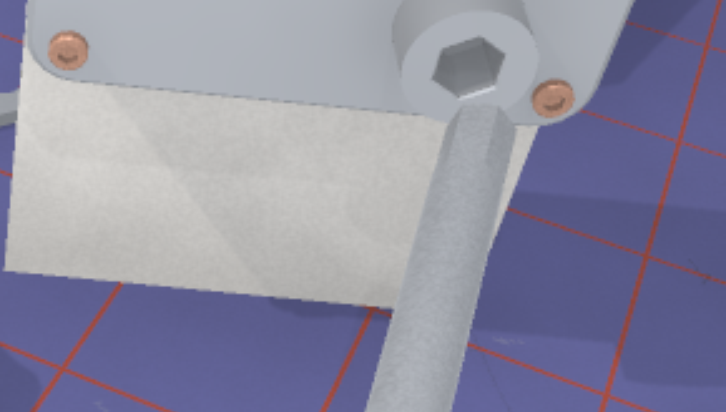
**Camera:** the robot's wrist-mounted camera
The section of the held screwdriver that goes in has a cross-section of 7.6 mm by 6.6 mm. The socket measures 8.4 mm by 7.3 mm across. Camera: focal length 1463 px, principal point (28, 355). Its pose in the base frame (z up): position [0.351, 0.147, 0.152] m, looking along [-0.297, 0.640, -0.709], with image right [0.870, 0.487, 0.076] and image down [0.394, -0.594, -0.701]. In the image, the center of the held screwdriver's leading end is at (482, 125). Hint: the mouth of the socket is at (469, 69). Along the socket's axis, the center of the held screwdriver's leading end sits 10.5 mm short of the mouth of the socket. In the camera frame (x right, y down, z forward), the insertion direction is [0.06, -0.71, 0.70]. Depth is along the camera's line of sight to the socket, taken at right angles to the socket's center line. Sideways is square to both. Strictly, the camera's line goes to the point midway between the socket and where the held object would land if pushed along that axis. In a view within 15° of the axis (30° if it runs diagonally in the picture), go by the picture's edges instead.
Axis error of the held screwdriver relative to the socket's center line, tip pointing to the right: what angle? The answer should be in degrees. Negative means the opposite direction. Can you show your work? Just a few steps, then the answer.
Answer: Tip at (482, 125)
30 mm back along its center line: (431, 319)
If it were straight, that would be at (531, 310)
The difference has a component of 98.7 px to the left
At about 10.7 px/mm, that's 98.7 / 10.7 = 9.2 mm
Its back end leans asin(9.2 / 30) = 18° that way, so its tip points to the right
Final answer: 18
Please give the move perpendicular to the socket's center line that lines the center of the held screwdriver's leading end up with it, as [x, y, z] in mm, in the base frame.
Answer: [0.0, 0.0, 0.3]
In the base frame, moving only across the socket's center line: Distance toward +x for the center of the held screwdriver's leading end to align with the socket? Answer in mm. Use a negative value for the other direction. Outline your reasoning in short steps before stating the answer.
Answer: Move to the right ≈ 0.2 mm, along [0.80, 0.38, 0.47]
Move away from the viewer ≈ -0.2 mm, along [0.42, 0.20, -0.88]
x: 0.2 × 0.8 + -0.2 × 0.42 = 0.1 mm
Final answer: 0.1
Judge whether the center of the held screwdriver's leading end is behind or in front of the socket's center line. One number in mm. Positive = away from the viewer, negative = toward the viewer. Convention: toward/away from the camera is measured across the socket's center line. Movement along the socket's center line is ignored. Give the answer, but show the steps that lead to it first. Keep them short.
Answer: Tip at (482, 125), socket at (469, 69)
Gap along the axis ≈ 10.5 mm
Pushed straight in, it lands at (467, 71)
Its miss has a component of 1.8 px away from the viewer
Scale that way ≈ 7.03 px/mm
Offset = 1.8 / 7.03 = 0.3 mm
Final answer: 0.3
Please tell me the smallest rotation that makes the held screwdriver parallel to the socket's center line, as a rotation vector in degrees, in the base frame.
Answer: [-6, -3, 16]
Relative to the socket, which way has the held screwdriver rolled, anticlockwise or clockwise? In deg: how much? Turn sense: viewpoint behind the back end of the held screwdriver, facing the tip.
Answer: 12° clockwise
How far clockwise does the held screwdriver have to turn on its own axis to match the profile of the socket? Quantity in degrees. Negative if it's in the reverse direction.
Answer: -12
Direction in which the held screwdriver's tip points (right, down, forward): [0.35, -0.73, 0.59]
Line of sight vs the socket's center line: 36°
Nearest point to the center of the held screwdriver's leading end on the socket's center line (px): (483, 123)
